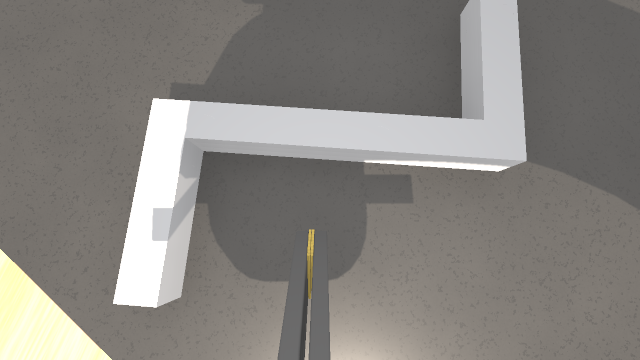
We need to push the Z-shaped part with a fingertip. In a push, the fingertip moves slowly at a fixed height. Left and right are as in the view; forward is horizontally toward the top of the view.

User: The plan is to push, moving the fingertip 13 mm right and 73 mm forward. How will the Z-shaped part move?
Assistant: It slides along with almost no turn.
